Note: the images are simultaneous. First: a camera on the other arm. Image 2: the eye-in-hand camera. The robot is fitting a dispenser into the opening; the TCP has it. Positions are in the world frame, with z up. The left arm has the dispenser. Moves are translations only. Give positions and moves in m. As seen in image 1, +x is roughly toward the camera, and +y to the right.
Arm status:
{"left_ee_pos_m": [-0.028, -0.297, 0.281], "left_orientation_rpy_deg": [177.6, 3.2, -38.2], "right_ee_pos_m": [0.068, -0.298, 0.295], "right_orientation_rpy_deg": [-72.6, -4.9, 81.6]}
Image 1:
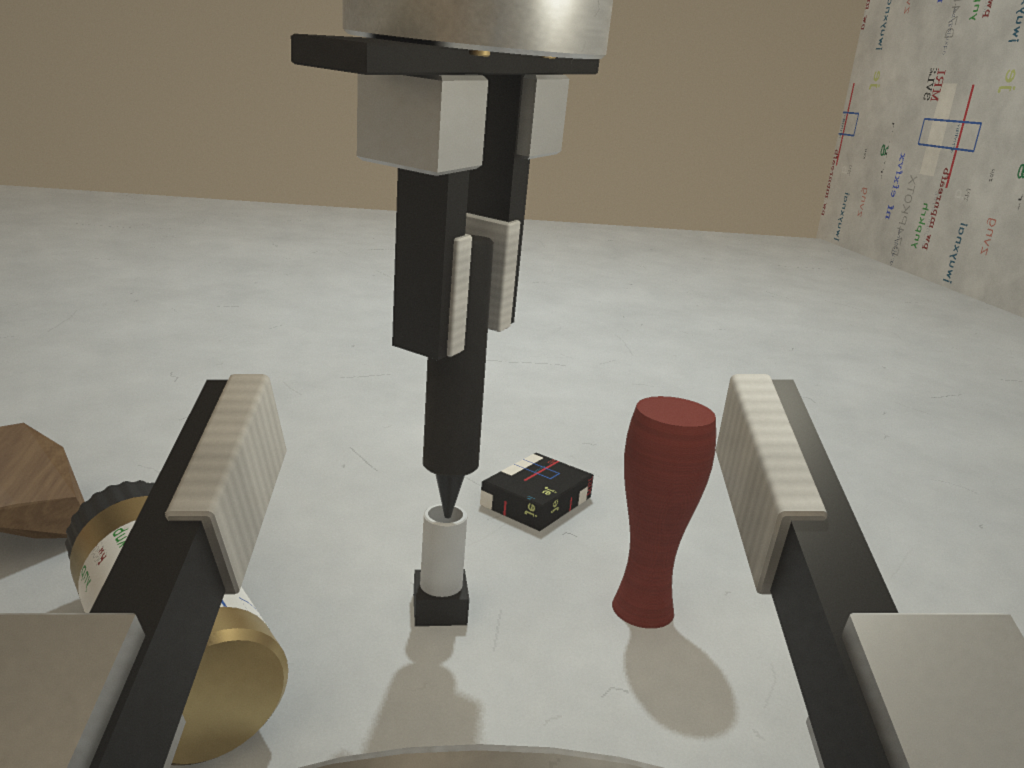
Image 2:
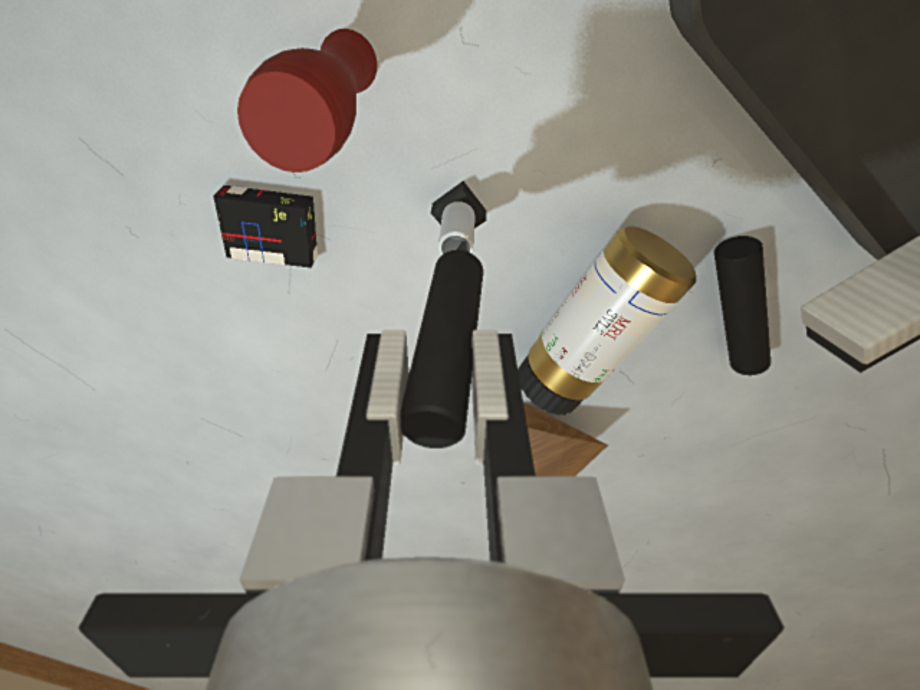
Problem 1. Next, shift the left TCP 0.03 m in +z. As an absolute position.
[-0.028, -0.297, 0.311]
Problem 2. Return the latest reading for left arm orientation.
[177.6, 3.2, -38.2]
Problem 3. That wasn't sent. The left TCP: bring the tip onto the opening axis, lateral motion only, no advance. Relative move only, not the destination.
[-0.004, 0.000, 0.000]
